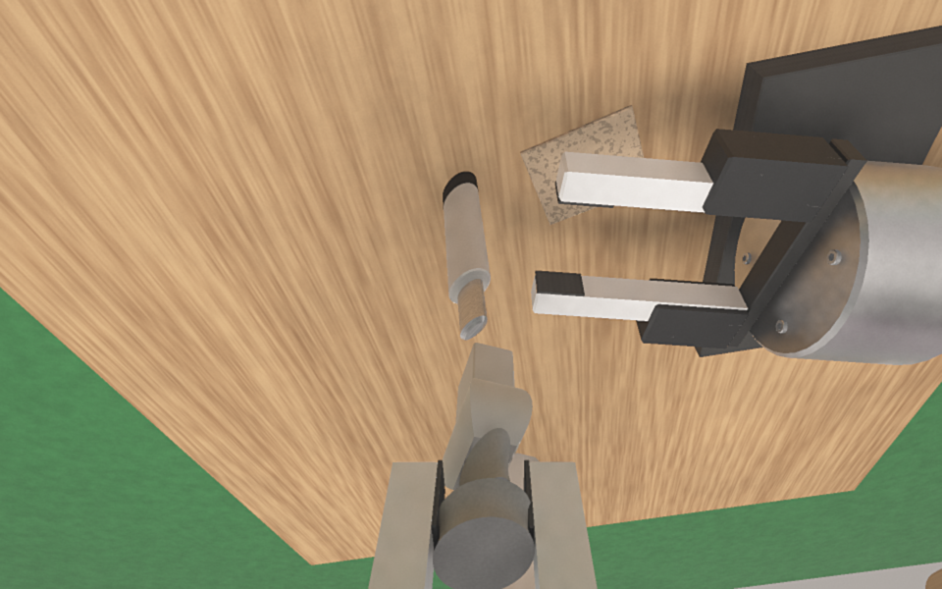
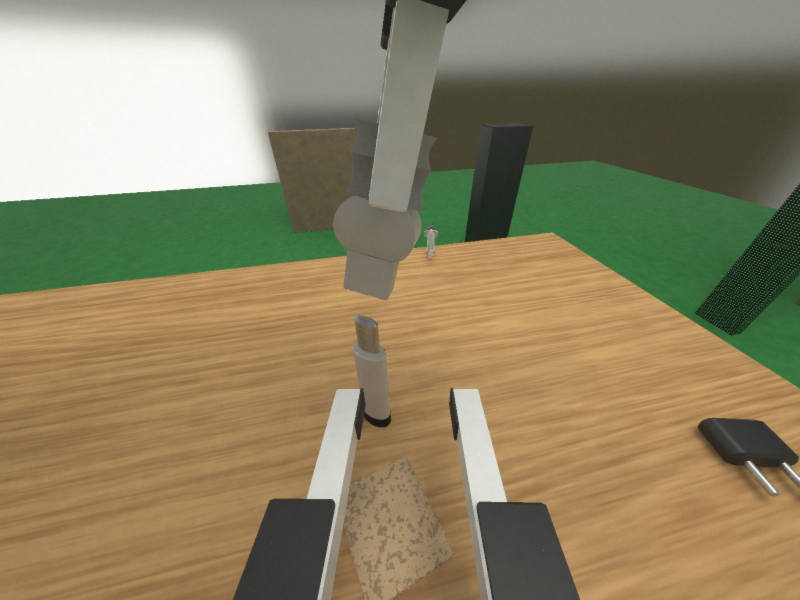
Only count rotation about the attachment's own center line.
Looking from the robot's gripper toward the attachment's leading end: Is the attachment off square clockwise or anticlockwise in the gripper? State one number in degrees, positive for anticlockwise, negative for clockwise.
-18

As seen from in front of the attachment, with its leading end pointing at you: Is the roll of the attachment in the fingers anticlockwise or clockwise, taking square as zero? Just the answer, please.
anticlockwise
